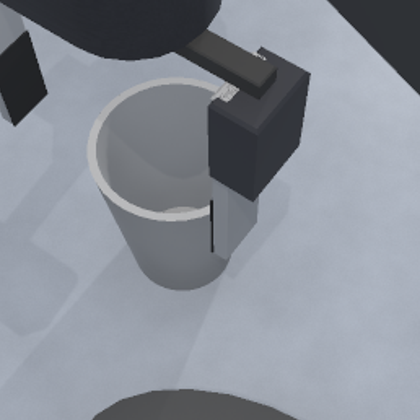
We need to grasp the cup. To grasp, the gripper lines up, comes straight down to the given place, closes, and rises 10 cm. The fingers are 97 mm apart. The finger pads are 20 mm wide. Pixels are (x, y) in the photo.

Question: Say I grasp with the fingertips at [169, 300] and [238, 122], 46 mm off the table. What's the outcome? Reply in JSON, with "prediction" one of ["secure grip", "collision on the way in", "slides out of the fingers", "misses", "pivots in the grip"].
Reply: {"prediction": "secure grip"}
